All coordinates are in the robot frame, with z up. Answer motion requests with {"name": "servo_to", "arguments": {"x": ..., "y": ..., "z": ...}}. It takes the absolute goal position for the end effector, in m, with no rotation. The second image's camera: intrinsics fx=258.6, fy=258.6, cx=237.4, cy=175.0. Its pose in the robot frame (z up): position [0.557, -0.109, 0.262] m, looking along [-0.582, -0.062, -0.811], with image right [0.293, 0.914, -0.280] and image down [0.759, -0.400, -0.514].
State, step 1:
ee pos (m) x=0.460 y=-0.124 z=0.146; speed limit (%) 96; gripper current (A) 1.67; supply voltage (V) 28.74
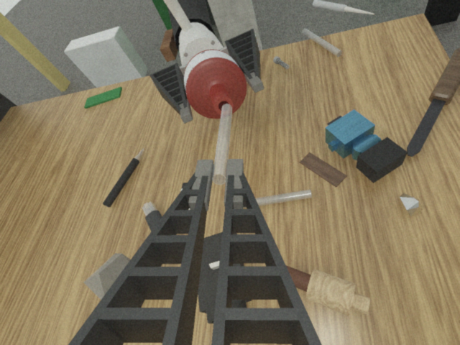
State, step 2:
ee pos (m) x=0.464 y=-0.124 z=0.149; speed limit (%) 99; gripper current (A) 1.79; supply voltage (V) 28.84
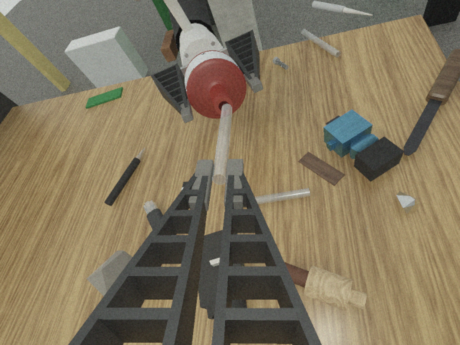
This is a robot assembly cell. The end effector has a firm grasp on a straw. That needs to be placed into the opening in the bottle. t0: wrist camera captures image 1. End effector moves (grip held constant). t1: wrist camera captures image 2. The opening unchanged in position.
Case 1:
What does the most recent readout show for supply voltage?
28.84 V
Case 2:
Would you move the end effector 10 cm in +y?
{"name": "servo_to", "arguments": {"x": 0.464, "y": -0.024, "z": 0.149}}
